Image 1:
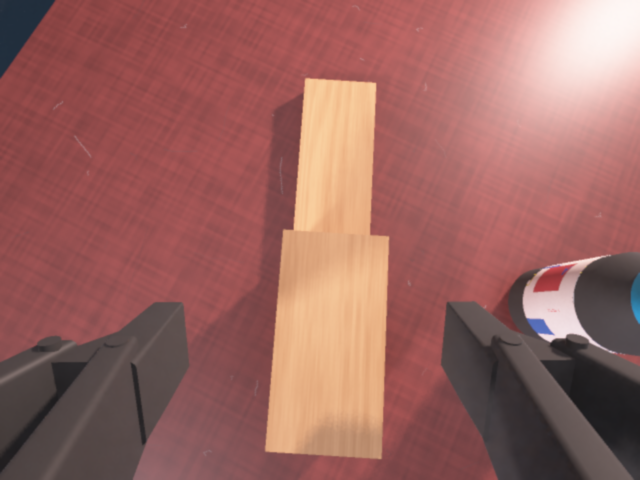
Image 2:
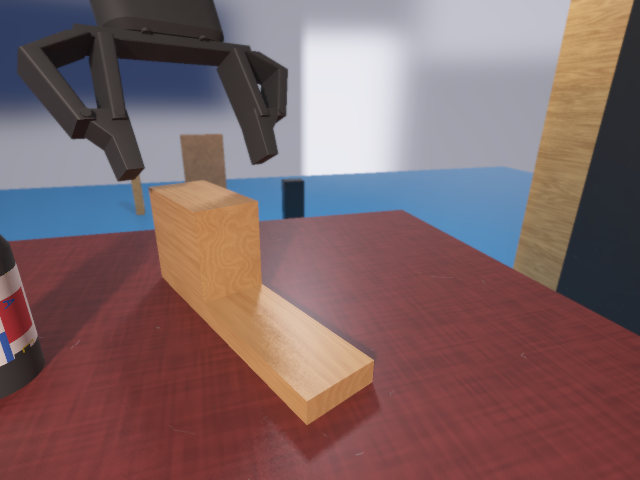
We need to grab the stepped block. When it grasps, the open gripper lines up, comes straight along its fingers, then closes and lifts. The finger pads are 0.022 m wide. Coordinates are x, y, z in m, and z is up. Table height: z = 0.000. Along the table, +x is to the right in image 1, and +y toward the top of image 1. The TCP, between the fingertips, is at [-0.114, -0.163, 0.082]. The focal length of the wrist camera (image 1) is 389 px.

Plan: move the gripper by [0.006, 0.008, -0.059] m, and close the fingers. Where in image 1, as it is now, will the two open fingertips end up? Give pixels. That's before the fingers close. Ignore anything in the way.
[243, 308] and [414, 308]

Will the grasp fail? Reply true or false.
false

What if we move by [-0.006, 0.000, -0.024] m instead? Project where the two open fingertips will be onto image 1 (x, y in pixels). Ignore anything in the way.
[191, 331] and [406, 330]

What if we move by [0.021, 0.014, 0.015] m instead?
[249, 287] and [534, 287]

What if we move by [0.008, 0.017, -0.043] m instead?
[240, 287] and [426, 286]
